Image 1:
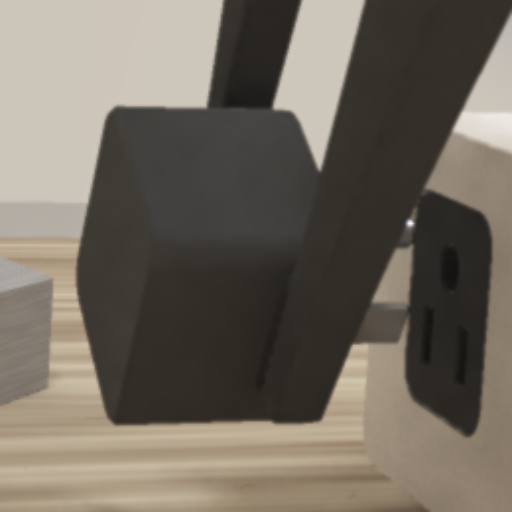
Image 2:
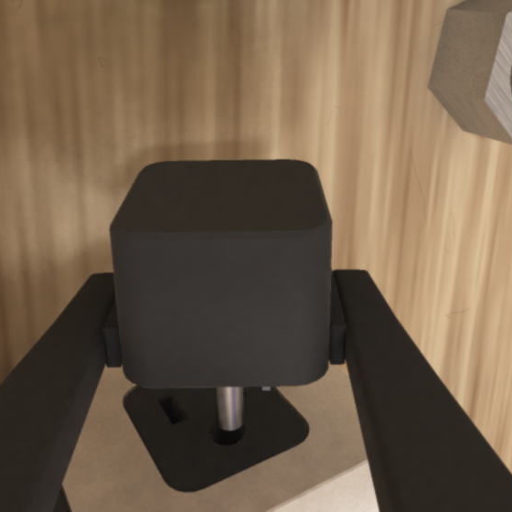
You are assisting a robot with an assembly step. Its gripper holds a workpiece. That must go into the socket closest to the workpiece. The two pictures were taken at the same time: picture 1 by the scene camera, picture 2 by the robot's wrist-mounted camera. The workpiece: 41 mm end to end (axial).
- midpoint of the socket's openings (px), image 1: (446, 309)
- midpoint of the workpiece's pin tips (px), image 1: (399, 263)
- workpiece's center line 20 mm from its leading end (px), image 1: (260, 264)
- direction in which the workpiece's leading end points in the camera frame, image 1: [0.93, 0.02, 0.37]
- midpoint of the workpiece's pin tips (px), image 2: (231, 399)
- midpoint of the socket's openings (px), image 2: (212, 412)
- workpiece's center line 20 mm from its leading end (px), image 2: (228, 302)
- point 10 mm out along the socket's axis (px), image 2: (210, 368)
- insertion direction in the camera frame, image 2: [0.01, 0.95, 0.31]
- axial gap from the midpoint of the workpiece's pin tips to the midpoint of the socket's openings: 7.0 mm
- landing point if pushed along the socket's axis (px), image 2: (232, 431)
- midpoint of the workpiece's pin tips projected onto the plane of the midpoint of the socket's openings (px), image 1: (446, 263)
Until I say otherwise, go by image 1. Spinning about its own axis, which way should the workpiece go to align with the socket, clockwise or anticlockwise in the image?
It should go anticlockwise.
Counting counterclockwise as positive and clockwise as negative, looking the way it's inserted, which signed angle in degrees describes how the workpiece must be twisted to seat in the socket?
30°
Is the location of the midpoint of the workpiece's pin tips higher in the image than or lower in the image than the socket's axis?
higher
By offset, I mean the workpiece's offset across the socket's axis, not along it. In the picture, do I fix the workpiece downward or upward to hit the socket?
Fix it downward in the picture.
